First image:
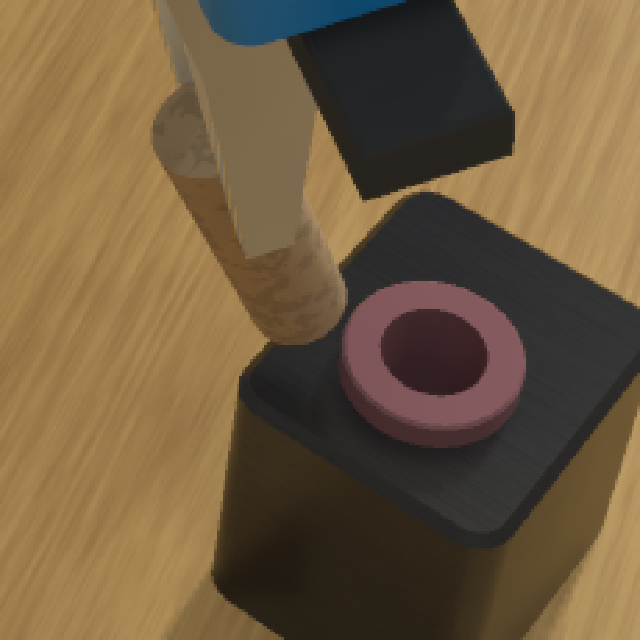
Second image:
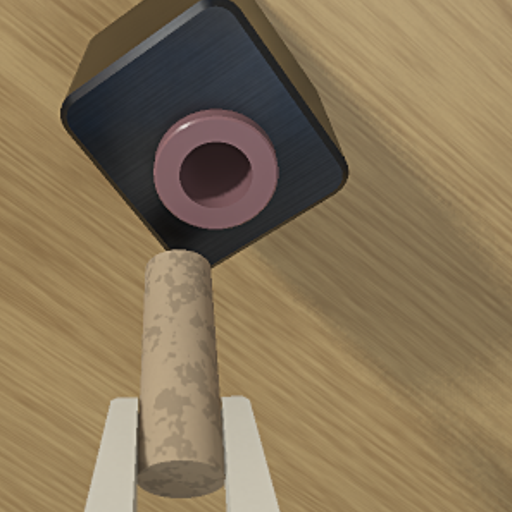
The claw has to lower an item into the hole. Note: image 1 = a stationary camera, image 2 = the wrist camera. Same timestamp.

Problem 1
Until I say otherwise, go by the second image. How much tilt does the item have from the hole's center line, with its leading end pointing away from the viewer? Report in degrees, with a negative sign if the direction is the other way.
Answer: -22

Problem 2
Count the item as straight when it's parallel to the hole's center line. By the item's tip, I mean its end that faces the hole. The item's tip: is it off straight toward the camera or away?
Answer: Toward, by 22°.

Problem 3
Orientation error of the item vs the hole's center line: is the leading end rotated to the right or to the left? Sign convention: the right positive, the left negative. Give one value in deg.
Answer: -1

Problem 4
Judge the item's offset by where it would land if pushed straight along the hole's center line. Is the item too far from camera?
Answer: Yes
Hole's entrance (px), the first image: (434, 351)
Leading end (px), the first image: (298, 301)
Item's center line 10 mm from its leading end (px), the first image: (276, 257)
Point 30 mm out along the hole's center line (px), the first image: (471, 181)
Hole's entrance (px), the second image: (215, 175)
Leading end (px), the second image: (178, 270)
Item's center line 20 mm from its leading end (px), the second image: (179, 371)
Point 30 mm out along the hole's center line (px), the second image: (220, 263)
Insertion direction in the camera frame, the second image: [0.04, -0.43, 0.90]
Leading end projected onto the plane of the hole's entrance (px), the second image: (178, 252)
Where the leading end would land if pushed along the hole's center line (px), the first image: (292, 335)
